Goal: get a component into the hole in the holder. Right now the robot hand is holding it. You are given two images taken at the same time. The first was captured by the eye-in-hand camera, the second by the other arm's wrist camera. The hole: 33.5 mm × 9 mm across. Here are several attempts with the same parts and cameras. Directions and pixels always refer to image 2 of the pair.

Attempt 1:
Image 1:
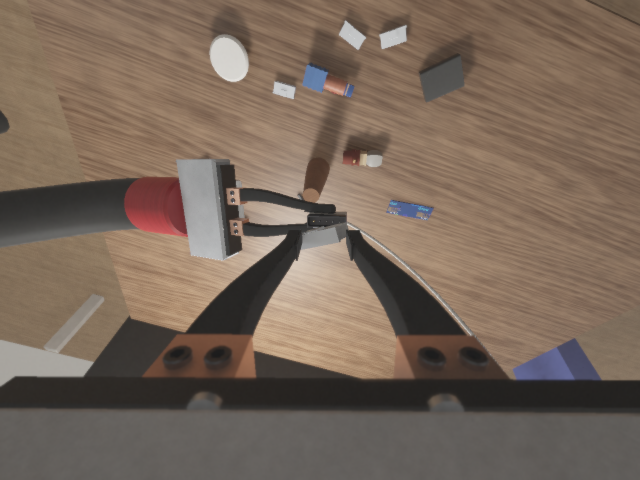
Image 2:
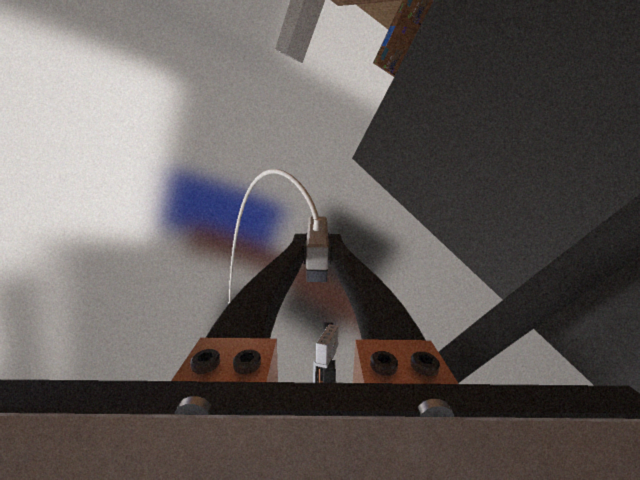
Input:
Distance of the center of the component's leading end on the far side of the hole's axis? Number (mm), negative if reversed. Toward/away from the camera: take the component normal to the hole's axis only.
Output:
10

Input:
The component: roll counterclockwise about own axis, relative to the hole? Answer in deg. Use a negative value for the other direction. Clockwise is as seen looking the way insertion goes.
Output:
19

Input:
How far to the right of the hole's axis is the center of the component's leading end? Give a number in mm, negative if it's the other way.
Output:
9
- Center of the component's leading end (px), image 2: [328, 333]

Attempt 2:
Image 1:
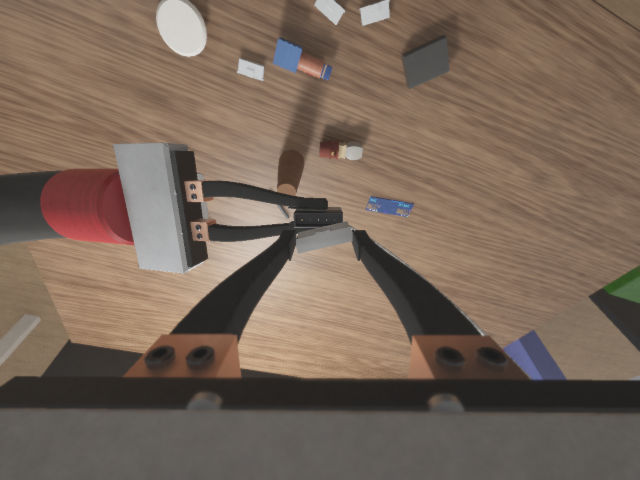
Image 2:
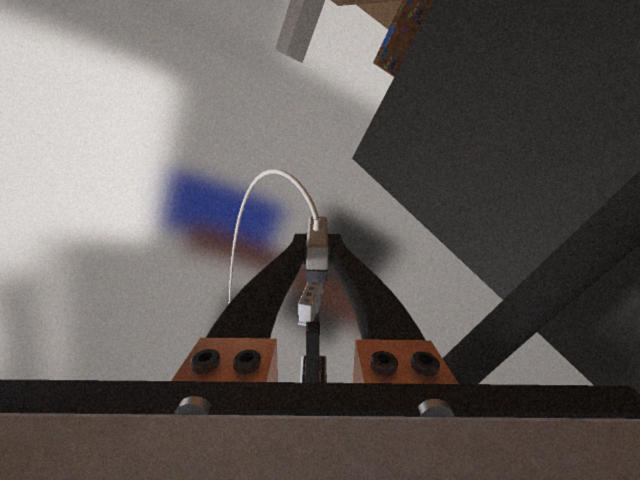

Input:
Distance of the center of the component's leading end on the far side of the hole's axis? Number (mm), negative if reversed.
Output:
4

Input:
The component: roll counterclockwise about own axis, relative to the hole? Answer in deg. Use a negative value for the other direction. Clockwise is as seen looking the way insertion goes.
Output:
13

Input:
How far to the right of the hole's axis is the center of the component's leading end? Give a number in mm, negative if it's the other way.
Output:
-3
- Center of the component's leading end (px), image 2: [311, 288]

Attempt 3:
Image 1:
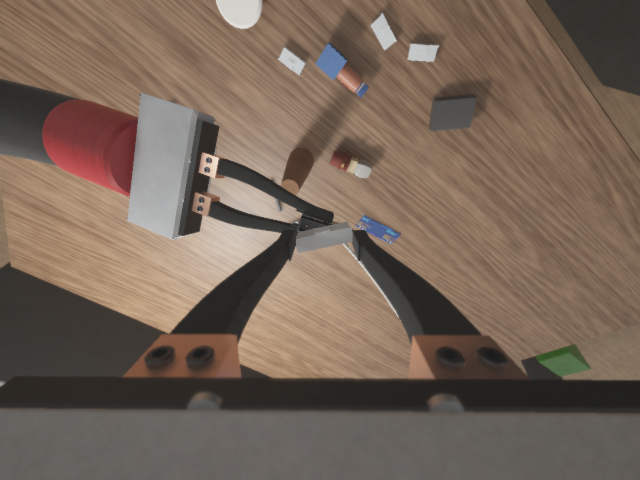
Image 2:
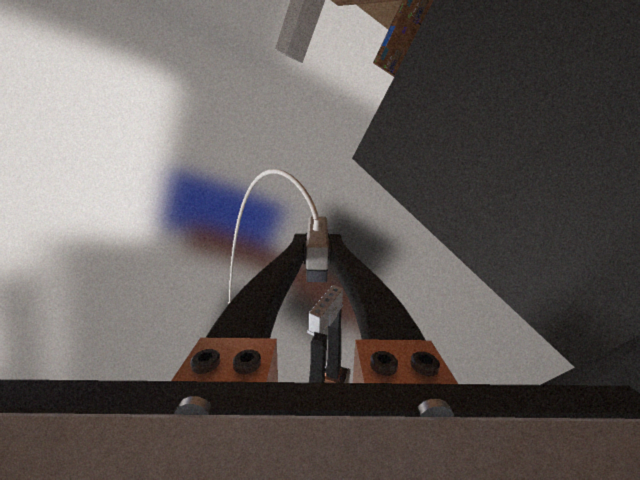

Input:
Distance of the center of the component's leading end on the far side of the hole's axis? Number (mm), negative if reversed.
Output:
0

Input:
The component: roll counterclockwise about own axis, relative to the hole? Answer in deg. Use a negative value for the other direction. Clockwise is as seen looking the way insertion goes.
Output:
30

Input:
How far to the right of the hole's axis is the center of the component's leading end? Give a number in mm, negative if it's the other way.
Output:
7
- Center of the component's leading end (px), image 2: [326, 299]

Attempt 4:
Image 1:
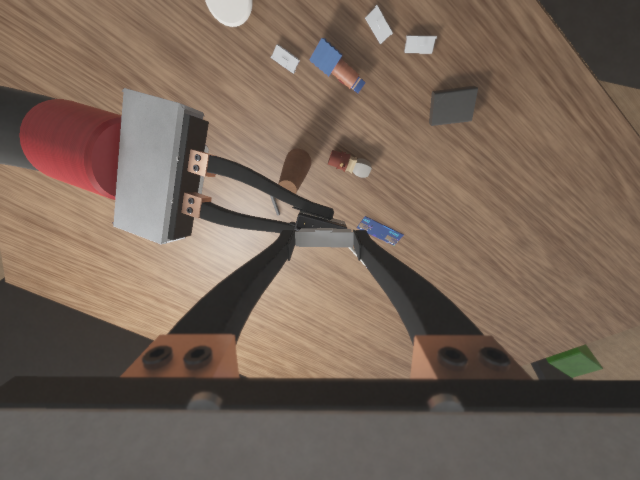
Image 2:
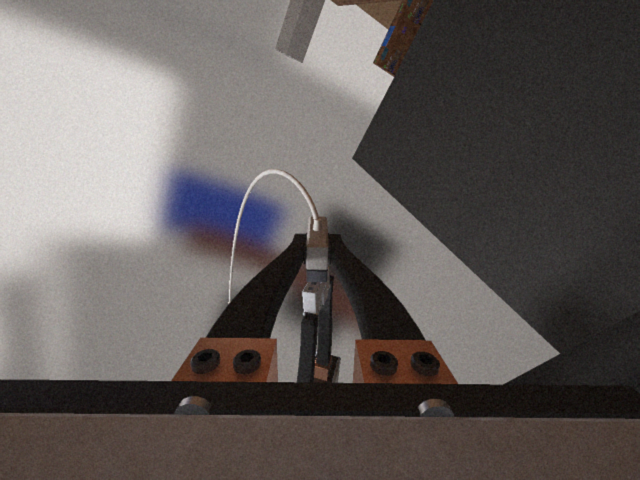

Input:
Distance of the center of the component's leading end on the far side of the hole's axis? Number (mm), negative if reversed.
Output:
3

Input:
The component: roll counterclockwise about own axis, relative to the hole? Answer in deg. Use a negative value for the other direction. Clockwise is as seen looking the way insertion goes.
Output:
16

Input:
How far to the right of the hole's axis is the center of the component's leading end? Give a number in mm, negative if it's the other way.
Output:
0
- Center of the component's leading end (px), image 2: [316, 278]

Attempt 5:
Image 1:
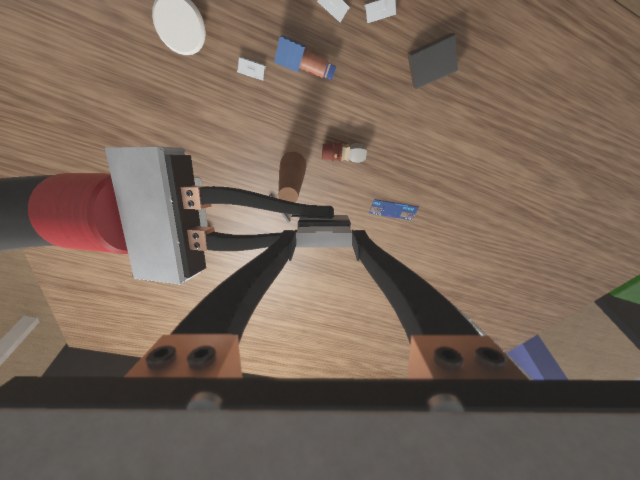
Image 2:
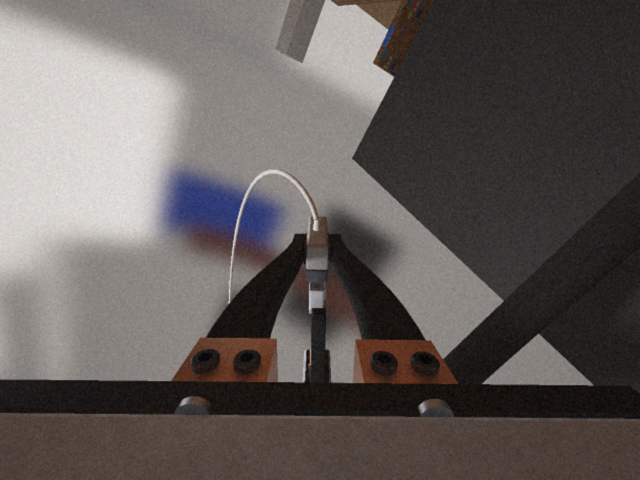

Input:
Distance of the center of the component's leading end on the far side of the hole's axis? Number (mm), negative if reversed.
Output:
0

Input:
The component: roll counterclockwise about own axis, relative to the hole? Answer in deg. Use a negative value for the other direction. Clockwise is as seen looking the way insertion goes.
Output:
0

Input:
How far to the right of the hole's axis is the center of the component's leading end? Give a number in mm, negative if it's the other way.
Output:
0
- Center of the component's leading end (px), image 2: [317, 273]
